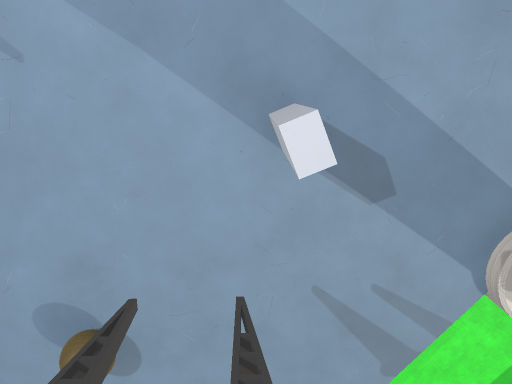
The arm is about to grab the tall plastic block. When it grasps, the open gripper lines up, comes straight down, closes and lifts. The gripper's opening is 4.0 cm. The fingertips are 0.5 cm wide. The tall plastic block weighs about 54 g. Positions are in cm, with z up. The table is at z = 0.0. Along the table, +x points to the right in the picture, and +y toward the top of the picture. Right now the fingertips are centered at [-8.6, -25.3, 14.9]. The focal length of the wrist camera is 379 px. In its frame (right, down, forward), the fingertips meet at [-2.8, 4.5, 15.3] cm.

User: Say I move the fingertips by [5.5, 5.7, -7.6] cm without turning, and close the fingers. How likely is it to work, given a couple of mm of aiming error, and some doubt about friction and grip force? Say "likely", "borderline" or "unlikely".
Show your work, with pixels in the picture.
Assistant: Open fingertips: [266, 139] and [337, 138]
Their height above the table: 7.3 cm
Way in: clear.
The fingers overlap it by 2.4 cm from their tips.
Width at the pads: 2.4 cm
Once gripped, the pads press on it about 15° from head-on.
Weight: about 54 g
Center of mass: [296, 134], 0.1 cm horizontally from the middle of where it's gripped
The pads can hold that.
Answer: likely
